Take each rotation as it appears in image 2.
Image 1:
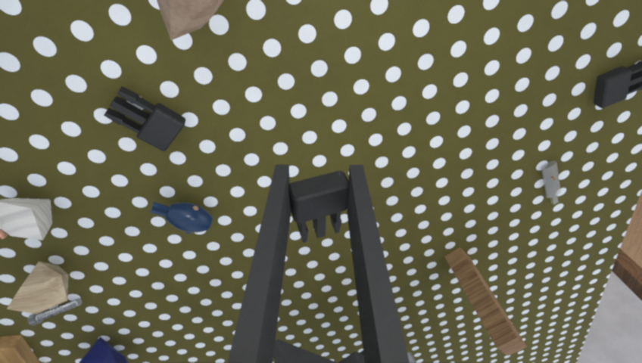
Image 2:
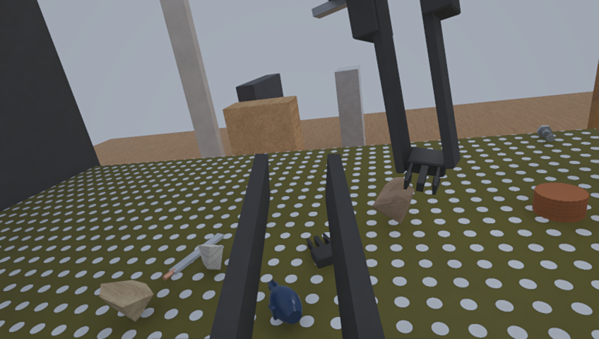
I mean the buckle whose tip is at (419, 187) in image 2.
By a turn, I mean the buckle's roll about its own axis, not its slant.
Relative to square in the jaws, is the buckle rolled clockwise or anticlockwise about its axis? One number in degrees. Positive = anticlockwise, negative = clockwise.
-19
